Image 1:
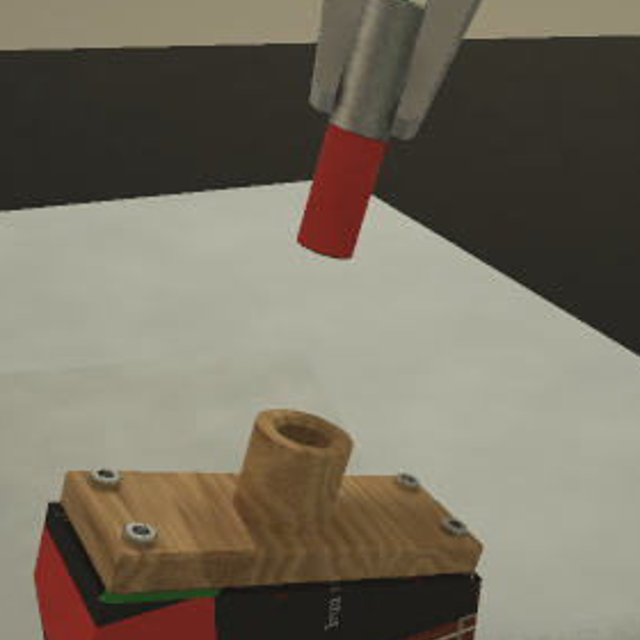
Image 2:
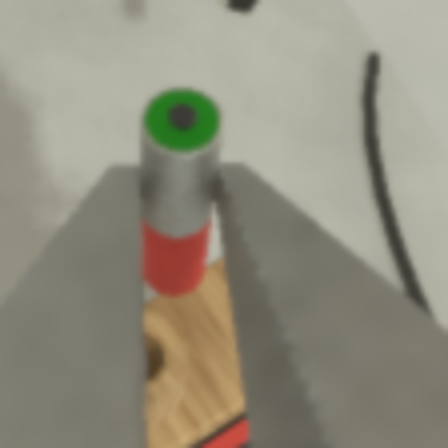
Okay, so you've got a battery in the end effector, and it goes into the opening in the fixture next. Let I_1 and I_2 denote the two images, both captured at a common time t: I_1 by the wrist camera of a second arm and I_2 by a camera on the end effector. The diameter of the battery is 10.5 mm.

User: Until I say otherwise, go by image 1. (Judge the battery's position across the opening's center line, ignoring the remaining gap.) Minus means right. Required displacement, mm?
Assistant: -6.3 mm
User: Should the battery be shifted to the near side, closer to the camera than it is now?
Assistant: No
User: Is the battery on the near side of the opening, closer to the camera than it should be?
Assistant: Yes
